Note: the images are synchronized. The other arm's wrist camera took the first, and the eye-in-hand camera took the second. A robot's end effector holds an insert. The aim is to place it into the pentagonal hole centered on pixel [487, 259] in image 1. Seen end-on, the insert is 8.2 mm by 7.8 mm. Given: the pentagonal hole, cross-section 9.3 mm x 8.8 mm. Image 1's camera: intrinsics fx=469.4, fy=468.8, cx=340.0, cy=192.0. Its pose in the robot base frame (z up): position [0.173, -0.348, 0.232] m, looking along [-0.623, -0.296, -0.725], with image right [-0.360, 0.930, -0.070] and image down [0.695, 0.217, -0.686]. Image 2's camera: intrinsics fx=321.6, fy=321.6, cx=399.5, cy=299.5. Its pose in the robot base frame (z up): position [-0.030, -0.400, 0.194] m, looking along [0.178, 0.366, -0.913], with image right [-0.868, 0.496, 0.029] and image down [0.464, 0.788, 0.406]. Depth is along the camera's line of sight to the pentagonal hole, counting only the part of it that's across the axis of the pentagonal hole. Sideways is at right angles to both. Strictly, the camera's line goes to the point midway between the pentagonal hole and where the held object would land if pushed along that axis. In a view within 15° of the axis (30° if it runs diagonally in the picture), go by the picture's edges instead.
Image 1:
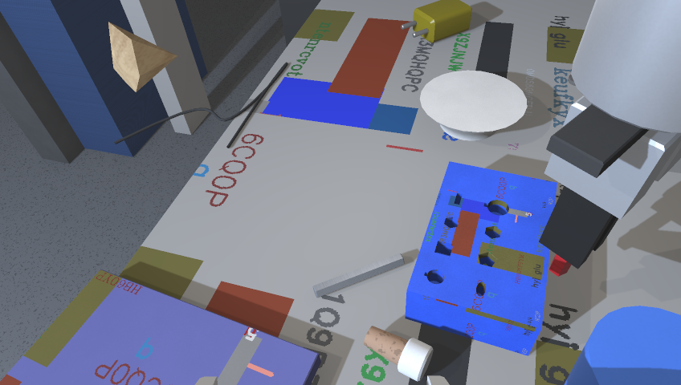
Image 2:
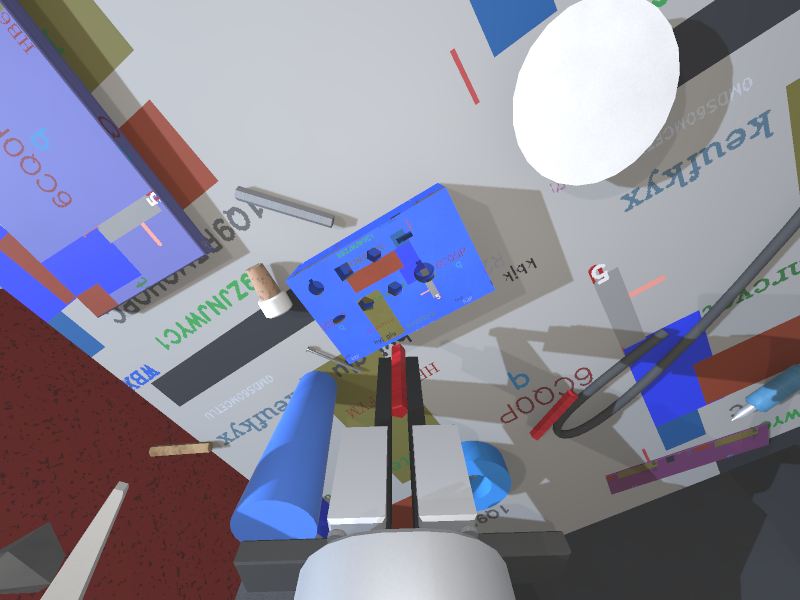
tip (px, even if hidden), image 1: (557, 269)
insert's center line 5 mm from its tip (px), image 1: (560, 264)
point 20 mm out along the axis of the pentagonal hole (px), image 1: (493, 235)
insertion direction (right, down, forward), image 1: [0.07, 0.69, 0.72]
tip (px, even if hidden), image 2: (397, 348)
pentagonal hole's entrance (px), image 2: (366, 304)
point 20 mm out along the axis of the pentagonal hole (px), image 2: (364, 320)
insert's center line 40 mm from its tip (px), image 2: (398, 397)
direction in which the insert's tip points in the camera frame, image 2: [-0.02, -0.44, 0.90]
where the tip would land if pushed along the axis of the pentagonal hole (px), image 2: (397, 345)
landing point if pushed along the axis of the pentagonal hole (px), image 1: (555, 274)
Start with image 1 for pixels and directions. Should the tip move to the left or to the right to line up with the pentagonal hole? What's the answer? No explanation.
left
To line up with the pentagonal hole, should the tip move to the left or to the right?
left
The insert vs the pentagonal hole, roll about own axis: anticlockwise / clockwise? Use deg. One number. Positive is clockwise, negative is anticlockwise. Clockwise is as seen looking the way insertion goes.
29
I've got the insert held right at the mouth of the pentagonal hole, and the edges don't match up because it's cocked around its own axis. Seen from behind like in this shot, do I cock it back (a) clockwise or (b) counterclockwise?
b
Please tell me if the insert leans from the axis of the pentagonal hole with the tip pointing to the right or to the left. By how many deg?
left, 2°
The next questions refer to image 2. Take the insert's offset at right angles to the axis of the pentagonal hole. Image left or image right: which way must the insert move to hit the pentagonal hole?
Image left
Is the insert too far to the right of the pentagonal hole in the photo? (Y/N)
Y
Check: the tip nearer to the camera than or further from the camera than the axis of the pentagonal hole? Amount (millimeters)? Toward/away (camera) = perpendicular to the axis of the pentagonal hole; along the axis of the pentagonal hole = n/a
further, 26.5 mm
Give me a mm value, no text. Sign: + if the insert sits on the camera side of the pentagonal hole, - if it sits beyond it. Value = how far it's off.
-26.5
